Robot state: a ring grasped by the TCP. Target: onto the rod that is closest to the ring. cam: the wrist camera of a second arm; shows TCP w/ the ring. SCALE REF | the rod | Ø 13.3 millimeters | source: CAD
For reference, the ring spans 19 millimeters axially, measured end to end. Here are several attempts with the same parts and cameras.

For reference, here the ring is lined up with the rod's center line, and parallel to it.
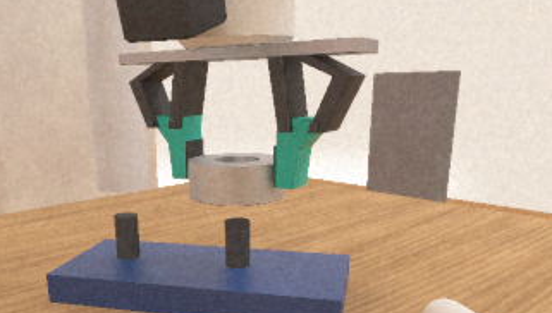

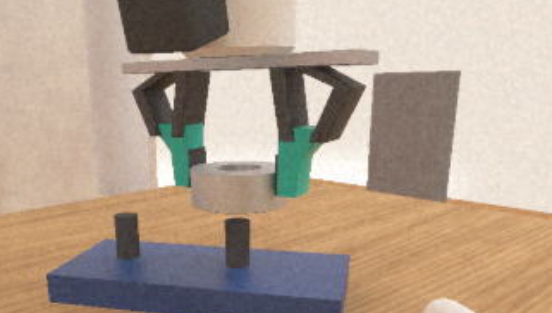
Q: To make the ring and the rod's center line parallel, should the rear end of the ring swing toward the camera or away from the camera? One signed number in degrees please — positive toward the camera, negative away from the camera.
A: 0.0
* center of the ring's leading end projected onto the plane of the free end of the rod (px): (238, 219)
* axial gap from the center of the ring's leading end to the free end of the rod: 9.1 mm

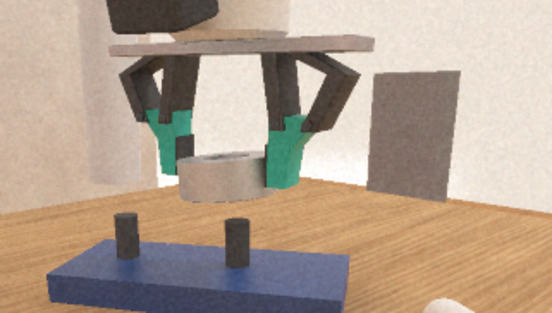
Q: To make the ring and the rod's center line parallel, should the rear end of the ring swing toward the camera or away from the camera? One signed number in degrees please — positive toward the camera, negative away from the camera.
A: 2.2
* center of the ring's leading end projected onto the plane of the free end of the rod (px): (229, 223)
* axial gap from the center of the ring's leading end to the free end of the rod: 15.9 mm

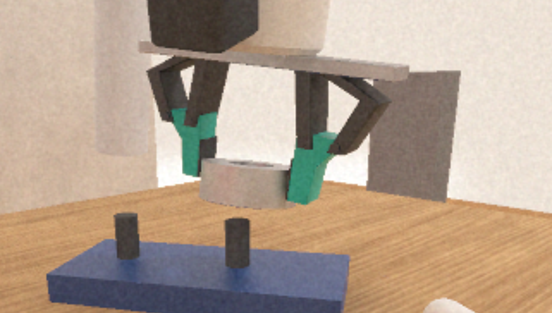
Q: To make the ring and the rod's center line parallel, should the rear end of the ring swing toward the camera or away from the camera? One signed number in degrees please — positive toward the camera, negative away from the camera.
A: 3.7
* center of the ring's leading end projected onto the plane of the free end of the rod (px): (247, 222)
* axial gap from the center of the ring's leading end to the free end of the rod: 11.5 mm

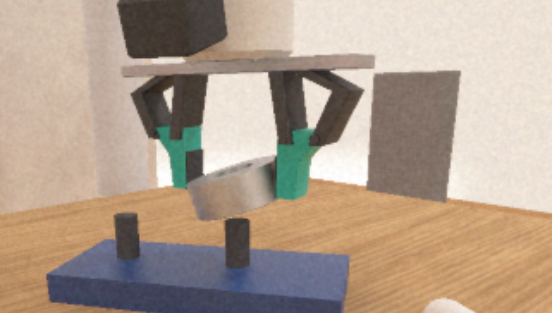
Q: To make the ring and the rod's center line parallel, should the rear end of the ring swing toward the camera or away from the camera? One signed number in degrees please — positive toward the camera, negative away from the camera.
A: 1.7
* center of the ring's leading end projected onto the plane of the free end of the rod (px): (242, 218)
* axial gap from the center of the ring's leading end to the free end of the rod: 8.0 mm

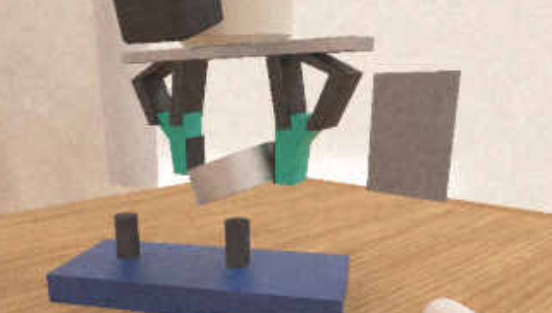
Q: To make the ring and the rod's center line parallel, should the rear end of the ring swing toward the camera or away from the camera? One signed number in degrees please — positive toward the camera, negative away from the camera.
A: 10.7
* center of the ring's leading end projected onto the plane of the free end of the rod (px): (243, 218)
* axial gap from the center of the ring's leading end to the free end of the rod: 15.2 mm

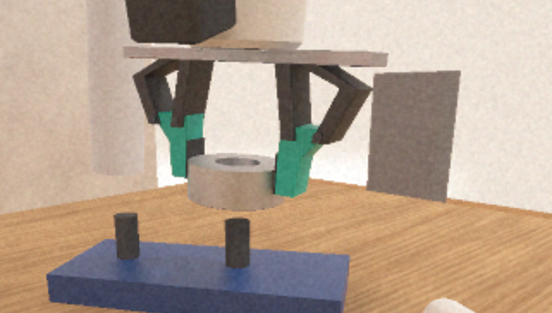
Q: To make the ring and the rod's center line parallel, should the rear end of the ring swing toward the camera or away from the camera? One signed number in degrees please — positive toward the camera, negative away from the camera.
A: -2.3
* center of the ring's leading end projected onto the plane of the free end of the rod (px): (235, 221)
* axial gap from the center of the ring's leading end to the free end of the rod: 12.6 mm

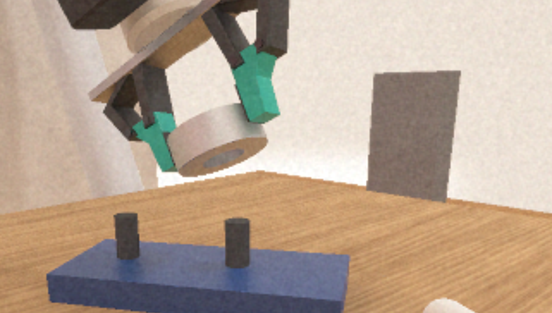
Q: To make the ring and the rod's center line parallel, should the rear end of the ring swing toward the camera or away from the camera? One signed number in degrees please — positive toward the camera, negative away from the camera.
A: 22.6
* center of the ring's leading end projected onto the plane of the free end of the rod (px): (224, 216)
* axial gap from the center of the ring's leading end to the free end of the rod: 31.4 mm
